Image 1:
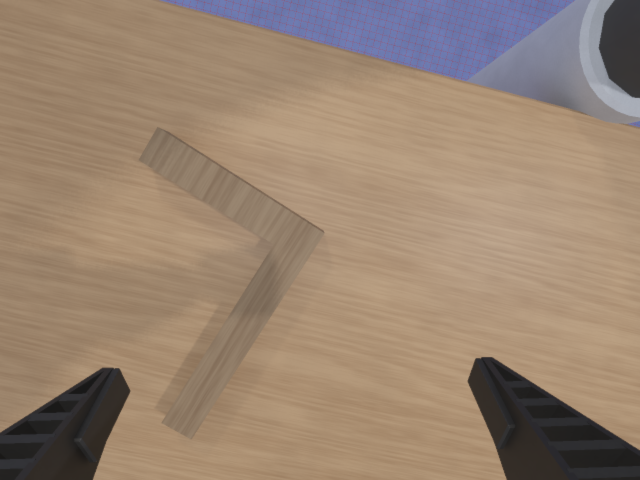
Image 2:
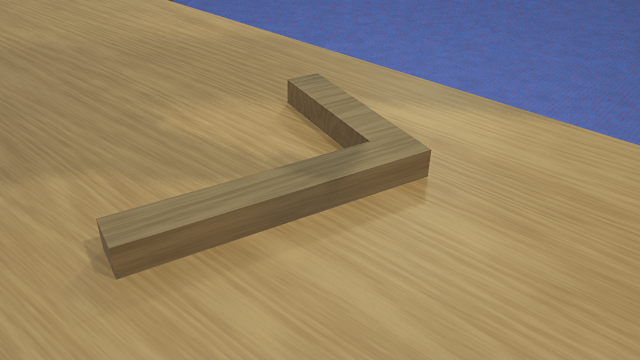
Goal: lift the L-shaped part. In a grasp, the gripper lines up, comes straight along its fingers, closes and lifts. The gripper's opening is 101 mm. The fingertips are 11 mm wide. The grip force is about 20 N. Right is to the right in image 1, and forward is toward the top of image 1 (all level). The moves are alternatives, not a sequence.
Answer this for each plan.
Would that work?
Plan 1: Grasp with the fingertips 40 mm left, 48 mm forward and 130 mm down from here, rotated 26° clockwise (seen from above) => No
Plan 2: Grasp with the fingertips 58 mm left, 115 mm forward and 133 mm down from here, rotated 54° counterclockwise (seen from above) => No
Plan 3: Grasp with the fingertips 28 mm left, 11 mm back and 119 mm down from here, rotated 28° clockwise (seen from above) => Yes
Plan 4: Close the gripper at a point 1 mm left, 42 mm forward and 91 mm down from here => No
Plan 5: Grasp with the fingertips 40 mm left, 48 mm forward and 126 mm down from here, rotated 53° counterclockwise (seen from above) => Yes
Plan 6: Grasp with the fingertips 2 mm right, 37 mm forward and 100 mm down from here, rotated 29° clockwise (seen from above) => No
